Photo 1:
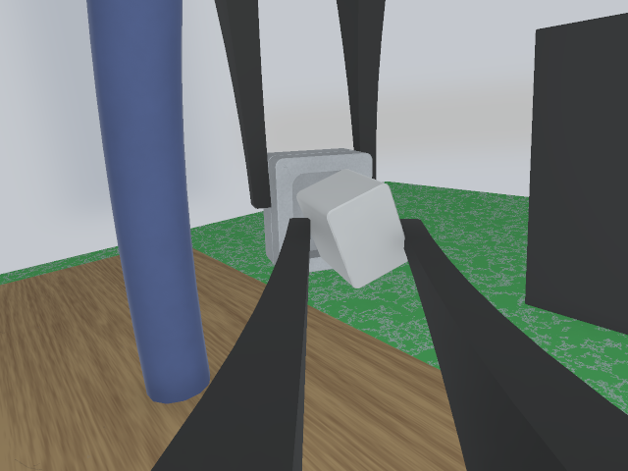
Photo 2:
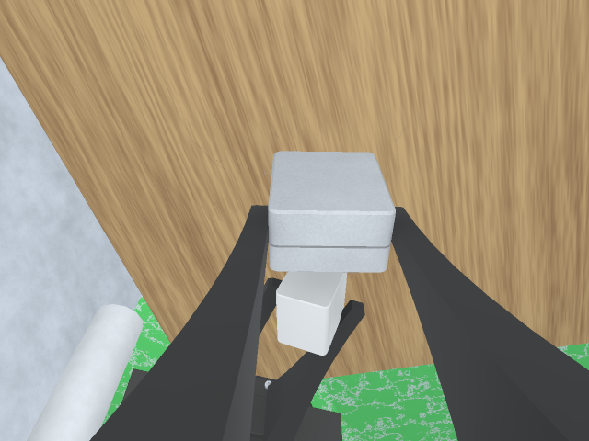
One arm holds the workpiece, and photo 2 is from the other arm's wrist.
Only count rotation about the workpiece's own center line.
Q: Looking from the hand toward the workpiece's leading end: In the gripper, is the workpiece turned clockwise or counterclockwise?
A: counterclockwise
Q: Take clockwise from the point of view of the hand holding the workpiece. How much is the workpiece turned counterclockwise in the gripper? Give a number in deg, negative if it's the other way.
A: 22
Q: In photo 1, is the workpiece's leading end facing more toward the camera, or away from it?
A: away
